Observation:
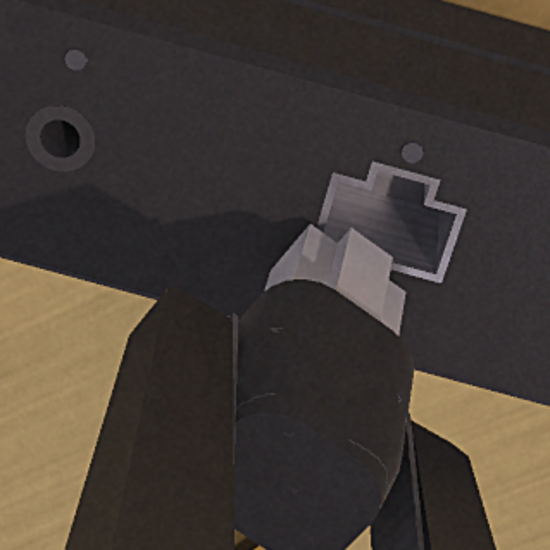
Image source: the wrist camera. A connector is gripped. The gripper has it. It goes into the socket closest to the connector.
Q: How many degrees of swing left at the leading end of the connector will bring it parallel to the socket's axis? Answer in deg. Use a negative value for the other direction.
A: 2

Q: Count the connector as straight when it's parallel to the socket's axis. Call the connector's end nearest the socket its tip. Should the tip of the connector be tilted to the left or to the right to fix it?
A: The tip should be tilted to the left.

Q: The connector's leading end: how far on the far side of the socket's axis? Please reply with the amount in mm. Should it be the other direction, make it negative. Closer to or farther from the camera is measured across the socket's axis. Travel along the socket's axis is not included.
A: 5

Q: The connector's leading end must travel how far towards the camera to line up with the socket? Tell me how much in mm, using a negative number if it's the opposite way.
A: 5

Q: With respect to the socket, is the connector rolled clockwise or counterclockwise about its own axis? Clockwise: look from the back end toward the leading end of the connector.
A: clockwise

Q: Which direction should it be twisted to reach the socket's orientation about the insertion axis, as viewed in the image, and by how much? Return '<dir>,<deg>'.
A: counterclockwise,21

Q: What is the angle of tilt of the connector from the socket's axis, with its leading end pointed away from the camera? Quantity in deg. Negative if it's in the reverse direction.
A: -1

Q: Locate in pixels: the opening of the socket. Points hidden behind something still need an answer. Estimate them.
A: (387, 228)

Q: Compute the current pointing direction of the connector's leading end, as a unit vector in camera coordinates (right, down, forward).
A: [0.14, -0.50, 0.85]

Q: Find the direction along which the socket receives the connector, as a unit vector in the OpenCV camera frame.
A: [0.10, -0.49, 0.87]

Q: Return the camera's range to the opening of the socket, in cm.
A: 16.2 cm

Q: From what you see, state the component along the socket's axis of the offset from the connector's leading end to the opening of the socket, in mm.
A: 2 mm

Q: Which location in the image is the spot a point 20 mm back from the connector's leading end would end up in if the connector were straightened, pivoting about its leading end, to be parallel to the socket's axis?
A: (322, 384)

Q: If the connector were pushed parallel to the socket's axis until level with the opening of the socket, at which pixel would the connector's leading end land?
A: (339, 271)
